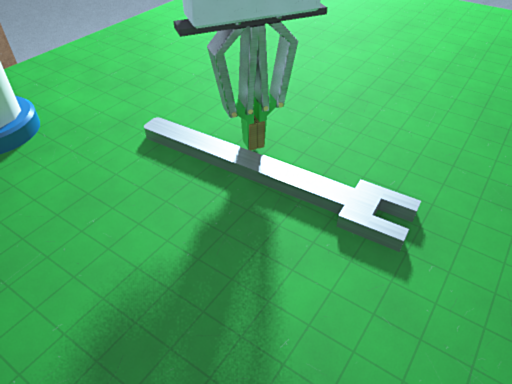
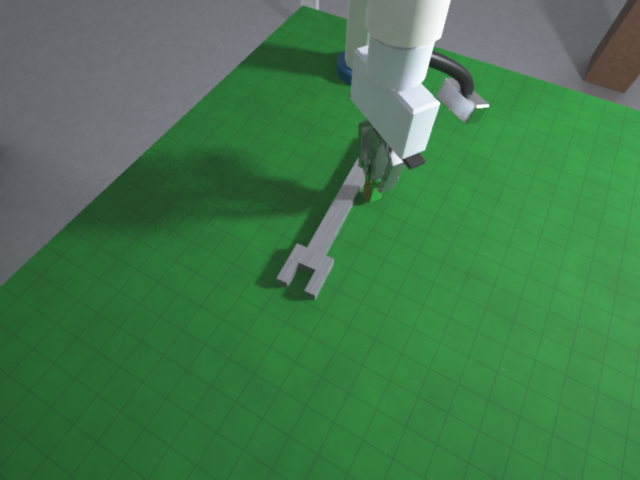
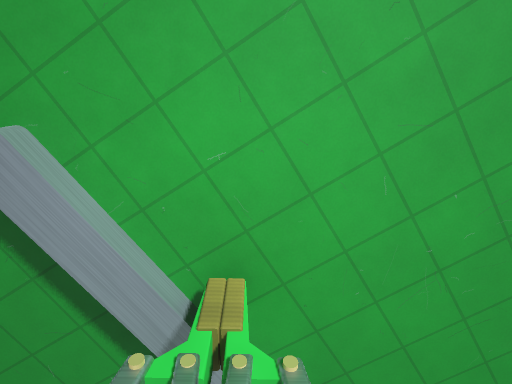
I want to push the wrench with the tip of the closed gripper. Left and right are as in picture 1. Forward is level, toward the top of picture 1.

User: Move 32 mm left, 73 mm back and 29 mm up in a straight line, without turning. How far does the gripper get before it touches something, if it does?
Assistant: About 7 mm
